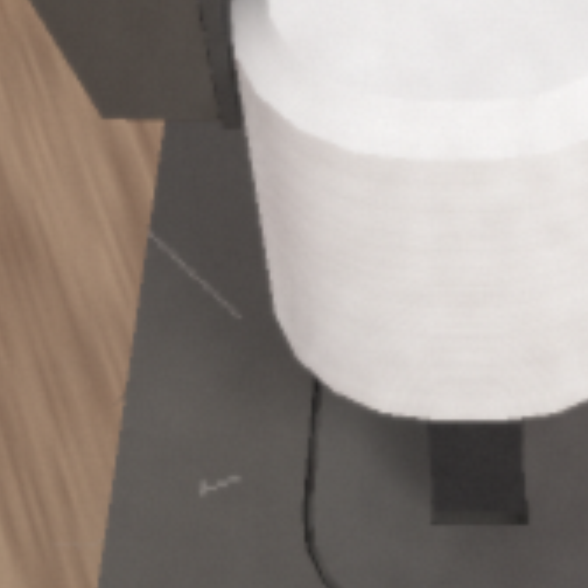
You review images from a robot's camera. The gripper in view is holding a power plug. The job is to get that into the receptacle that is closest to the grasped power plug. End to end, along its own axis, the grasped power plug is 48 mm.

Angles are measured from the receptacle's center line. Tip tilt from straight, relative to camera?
2° toward the camera.
